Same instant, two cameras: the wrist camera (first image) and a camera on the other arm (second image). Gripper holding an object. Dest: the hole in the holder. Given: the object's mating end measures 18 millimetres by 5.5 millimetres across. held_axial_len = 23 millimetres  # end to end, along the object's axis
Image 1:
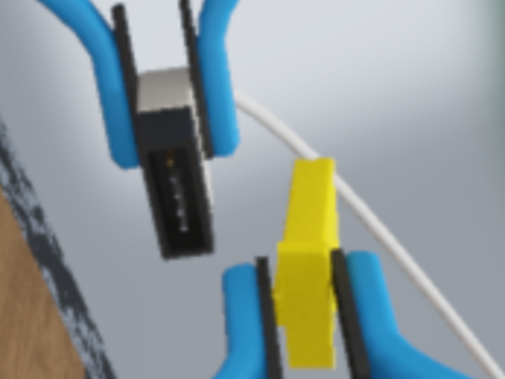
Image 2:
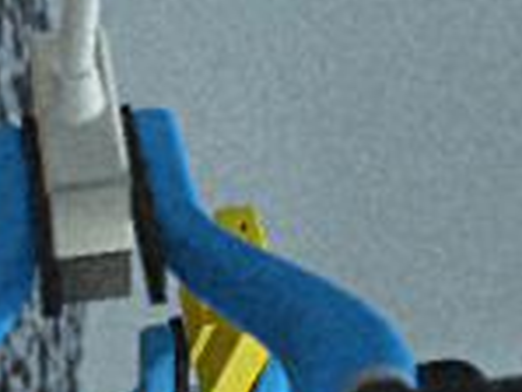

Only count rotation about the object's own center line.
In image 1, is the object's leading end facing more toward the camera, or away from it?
Away
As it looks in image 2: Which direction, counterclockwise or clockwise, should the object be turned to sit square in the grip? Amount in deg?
0.0 degrees
